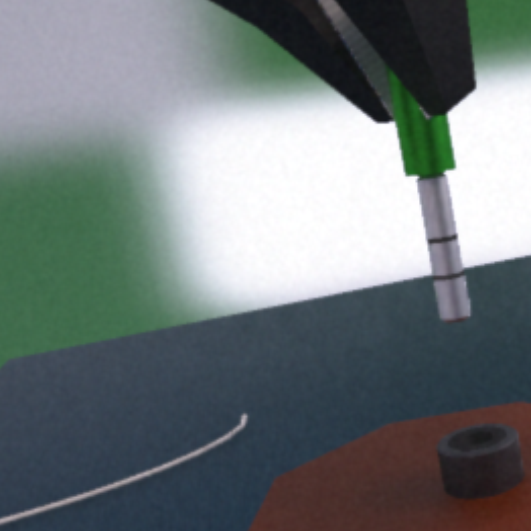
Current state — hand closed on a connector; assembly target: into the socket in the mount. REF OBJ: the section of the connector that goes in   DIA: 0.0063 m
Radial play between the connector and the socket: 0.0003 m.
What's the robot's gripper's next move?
It's lined up and straight, so push it straight in.
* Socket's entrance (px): x=477, y=438
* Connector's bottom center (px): x=456, y=319
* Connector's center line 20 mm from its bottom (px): x=439, y=223
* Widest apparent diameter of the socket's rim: 33 px
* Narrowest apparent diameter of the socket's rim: 12 px
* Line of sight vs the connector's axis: 77 deg
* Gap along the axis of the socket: 26.2 mm
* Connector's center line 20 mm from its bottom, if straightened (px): x=440, y=223
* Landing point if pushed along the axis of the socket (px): x=476, y=438
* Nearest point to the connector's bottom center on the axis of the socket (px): x=457, y=319
